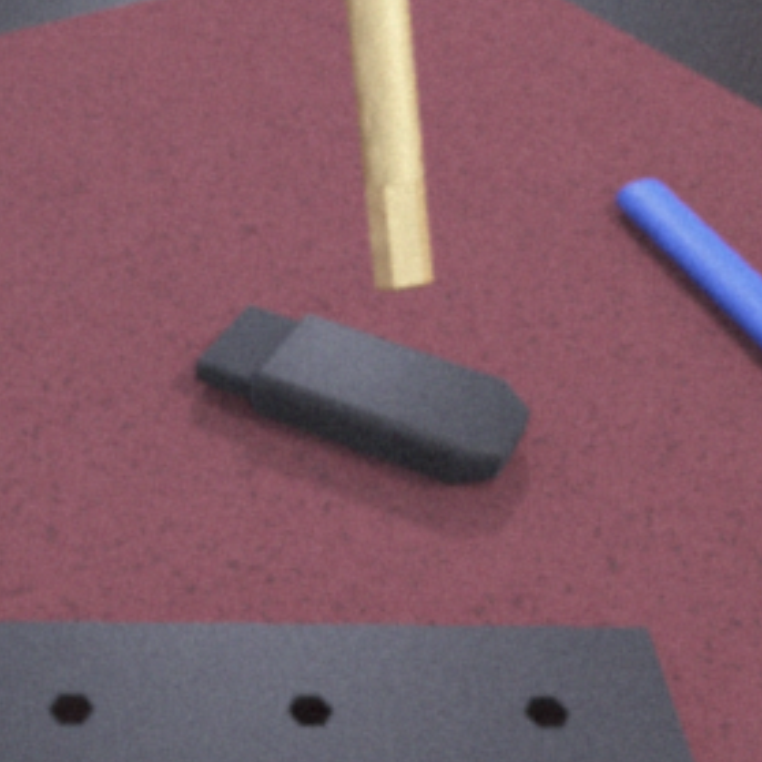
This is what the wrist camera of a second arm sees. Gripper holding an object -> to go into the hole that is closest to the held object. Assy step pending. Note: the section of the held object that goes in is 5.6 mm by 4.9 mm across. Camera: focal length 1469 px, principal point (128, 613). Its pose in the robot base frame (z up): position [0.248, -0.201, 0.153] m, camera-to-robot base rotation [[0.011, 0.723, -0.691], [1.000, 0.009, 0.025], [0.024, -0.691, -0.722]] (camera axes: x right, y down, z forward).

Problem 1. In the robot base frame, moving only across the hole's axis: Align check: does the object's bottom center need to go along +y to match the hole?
no
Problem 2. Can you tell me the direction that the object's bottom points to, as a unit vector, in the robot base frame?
[0.48, 0.17, -0.86]
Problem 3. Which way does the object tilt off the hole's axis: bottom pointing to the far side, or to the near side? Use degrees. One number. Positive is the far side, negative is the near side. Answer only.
-27
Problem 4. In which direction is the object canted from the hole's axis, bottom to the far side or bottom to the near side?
near side
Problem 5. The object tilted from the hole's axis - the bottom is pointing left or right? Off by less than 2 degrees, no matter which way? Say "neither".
right
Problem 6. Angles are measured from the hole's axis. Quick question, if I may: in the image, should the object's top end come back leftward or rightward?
It should come back 16° rightward.
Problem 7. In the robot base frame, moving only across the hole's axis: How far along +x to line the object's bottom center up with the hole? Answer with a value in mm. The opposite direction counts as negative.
0.0
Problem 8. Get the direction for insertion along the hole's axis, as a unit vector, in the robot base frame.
[0.00, 0.00, -1.00]
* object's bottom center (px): (404, 287)
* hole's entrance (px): (310, 710)
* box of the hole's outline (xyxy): [287, 694, 332, 726]
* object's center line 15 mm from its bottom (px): (389, 128)
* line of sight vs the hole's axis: 41 degrees
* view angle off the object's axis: 84 degrees
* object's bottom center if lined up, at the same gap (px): (384, 287)
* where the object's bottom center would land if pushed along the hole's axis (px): (324, 710)
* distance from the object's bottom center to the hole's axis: 1.9 mm
